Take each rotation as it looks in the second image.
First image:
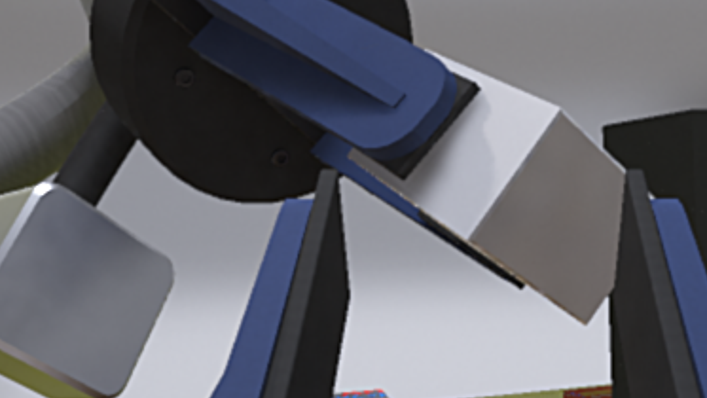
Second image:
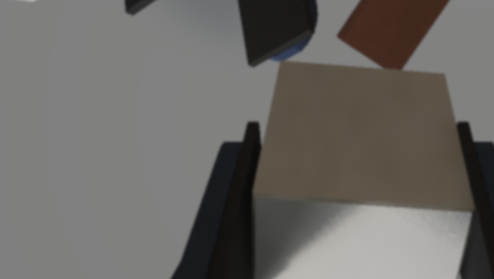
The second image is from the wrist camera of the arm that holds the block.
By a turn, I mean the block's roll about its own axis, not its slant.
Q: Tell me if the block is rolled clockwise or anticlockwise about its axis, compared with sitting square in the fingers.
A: clockwise
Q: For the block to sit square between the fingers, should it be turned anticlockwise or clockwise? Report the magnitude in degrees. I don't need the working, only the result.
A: 5 degrees anticlockwise
